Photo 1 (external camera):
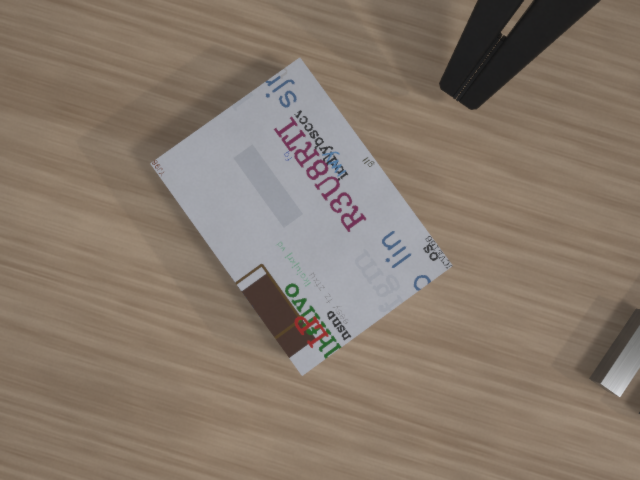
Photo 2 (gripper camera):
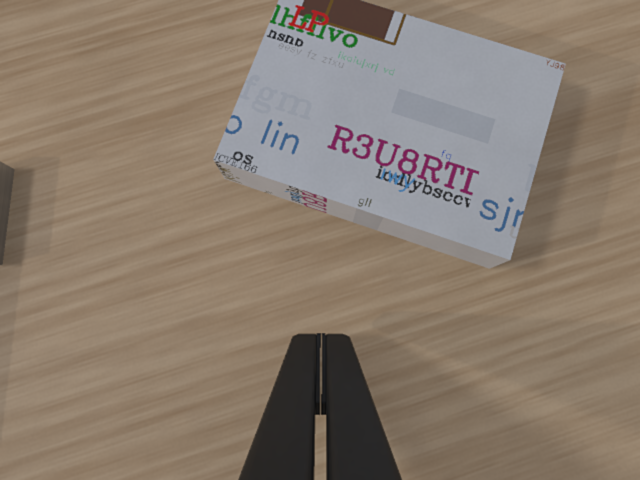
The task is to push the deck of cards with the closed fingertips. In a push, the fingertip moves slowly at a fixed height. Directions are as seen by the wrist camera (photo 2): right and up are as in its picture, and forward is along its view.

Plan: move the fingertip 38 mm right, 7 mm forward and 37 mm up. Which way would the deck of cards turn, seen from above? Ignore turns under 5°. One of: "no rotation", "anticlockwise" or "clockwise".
anticlockwise
